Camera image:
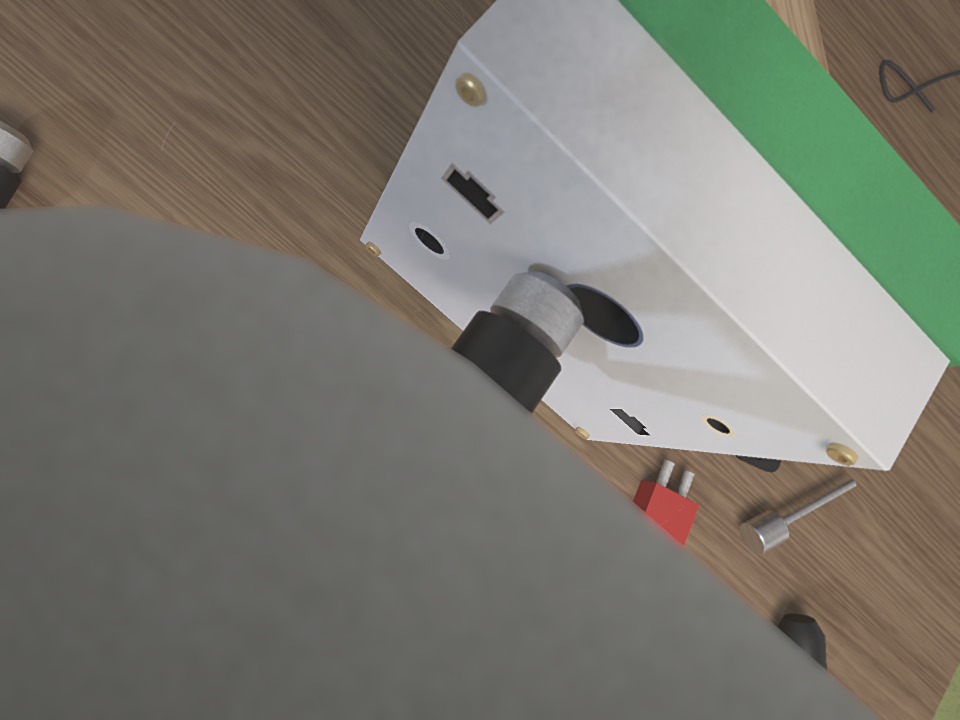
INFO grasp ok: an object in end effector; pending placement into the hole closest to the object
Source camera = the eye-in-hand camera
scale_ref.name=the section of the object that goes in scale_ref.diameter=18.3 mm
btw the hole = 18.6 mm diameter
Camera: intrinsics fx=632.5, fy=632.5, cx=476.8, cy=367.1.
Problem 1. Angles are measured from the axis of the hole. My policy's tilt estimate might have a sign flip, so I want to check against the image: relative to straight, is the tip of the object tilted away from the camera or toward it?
The tip is tilted toward the camera.
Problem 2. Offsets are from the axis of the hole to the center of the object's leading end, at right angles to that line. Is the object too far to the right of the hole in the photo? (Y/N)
N
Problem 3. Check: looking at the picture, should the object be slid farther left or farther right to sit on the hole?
Farther right
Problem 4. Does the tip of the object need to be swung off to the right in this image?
Yes.
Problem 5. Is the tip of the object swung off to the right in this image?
No.
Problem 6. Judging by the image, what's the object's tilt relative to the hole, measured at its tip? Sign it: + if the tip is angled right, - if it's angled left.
-3°
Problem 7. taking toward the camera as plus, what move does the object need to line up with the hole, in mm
-1.0 mm
